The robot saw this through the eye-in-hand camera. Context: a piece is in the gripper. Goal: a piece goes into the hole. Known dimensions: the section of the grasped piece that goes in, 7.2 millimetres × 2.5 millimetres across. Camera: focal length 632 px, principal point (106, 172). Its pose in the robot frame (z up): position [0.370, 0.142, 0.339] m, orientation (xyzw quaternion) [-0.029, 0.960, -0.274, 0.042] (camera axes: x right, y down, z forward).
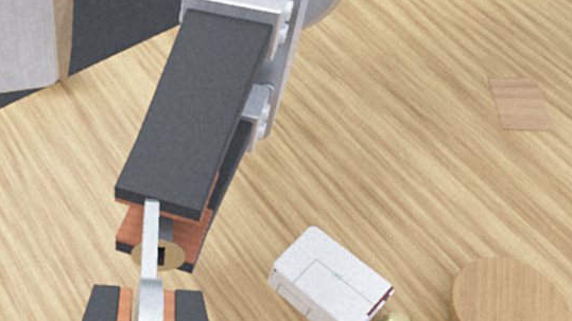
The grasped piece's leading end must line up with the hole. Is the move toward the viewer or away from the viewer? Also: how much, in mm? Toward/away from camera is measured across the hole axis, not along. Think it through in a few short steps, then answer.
Leading end at (151, 202), hole at (158, 256)
Gap along the axis ≈ 9.9 mm
Pushed straight in, it lands at (153, 166)
Its miss has a component of 88.8 px toward the viewer
Scale that way ≈ 2.78 px/mm
Offset = 88.8 / 2.78 = 31.9 mm
Answer: Away, 31.9 mm

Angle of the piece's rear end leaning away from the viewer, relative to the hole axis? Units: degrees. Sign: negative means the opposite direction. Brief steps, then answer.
Leading end at (151, 202)
20 mm back along its center line: (146, 289)
If it were straight, that would be at (146, 289)
The difference has a component of 0.7 px toward the viewer
At about 3.09 px/mm, that's 0.7 / 3.09 = 0.2 mm
Its rear end leans asin(0.2 / 20) = 1° that way, so its leading end points away from the viewer
Answer: -1

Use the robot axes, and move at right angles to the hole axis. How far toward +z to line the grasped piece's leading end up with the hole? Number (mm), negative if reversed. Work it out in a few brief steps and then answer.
Move to the right ≈ 2.1 mm, along [-1.00, 0.00, -0.02]
Move away from the viewer ≈ 31.9 mm, along [0.02, 0.19, -0.98]
z: 2.1 × -0.02 + 31.9 × -0.98 = -31.3 mm
Answer: -31.3

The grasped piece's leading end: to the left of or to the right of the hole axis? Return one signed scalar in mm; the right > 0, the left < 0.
-2.1

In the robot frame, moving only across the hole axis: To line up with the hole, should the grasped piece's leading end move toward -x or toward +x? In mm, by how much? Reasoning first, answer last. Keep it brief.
Move to the right ≈ 2.1 mm, along [-1.00, 0.00, -0.02]
Move away from the viewer ≈ 31.9 mm, along [0.02, 0.19, -0.98]
x: 2.1 × -1.0 + 31.9 × 0.02 = -1.5 mm
Answer: -x, 1.5 mm

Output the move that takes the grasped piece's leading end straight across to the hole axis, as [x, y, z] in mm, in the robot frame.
[-1.4, 6.0, -31.4]

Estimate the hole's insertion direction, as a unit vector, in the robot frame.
[0.00, -0.98, -0.19]

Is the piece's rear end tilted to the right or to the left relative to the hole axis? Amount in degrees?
0 degrees
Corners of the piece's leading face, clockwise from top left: (145, 198), (158, 199), (156, 206), (144, 205)
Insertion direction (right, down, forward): [0.09, -0.73, 0.67]
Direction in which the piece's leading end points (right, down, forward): [0.09, -0.72, 0.68]
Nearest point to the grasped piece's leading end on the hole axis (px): (156, 291)
